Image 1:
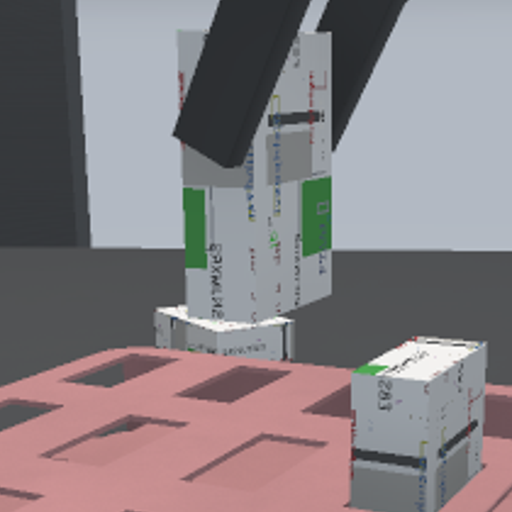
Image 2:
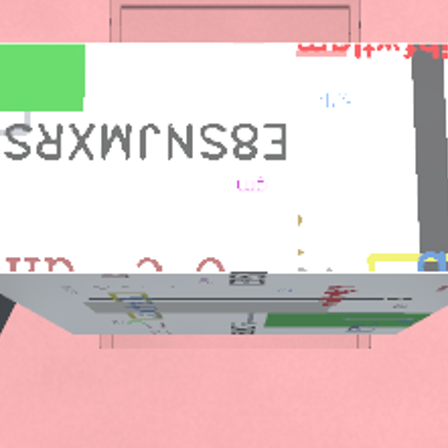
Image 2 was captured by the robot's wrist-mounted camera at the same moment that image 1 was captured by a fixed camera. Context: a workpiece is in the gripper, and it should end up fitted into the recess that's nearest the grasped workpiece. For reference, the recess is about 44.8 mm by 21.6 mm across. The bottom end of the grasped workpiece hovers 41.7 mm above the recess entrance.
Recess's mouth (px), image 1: (258, 460)
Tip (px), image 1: (262, 305)
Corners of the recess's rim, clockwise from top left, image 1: (179, 479), (261, 432), (330, 442), (254, 492)
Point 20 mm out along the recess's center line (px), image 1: (257, 387)
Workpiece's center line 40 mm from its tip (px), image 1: (259, 142)
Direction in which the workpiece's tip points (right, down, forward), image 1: [0.01, 0.95, 0.32]
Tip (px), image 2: (234, 262)
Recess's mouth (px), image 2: (235, 283)
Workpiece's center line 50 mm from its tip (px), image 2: (234, 191)
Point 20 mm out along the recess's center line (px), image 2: (235, 268)
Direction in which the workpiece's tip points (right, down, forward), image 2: [0.00, 0.27, 0.96]
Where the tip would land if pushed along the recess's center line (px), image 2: (234, 295)
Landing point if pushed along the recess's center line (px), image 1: (265, 461)
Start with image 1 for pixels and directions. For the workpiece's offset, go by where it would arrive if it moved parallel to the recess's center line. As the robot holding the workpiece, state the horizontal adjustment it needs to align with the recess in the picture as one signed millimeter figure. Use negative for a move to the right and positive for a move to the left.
+2 mm
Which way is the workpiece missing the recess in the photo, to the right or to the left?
It's missing it to the right.
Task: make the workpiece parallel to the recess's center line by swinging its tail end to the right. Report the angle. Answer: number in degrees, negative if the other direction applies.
0
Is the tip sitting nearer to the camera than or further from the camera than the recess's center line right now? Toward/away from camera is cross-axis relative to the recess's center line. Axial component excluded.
Nearer
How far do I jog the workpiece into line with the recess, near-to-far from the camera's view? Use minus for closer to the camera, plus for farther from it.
+1 mm
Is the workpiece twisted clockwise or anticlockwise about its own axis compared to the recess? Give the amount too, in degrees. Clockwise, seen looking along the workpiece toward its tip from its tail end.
0°
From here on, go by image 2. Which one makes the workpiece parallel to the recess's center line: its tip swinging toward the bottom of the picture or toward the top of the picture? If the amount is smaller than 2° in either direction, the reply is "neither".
neither
